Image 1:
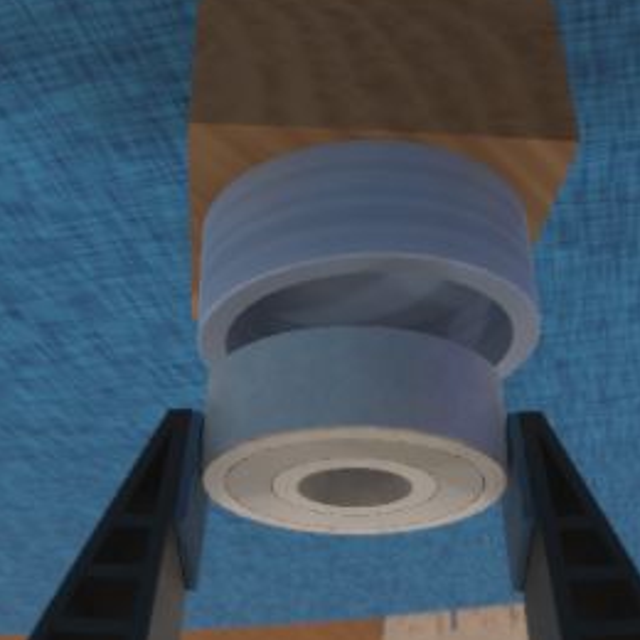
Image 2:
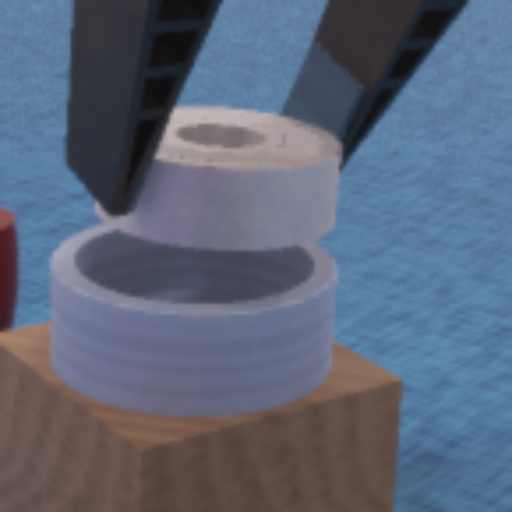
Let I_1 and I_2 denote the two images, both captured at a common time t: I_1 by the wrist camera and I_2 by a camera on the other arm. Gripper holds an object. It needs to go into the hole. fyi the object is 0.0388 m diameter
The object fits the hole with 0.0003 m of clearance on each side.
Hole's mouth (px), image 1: (369,346)
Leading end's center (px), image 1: (355,396)
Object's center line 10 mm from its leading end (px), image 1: (354,467)
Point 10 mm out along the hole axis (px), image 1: (372,413)
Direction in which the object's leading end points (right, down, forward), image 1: [0.00, -0.85, 0.52]
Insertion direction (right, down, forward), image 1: [-0.04, -0.85, 0.52]
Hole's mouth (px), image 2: (194,259)
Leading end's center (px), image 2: (215,212)
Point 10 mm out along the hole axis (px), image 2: (196,201)
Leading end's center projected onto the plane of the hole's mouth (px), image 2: (213,260)
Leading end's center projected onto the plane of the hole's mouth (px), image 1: (352,339)
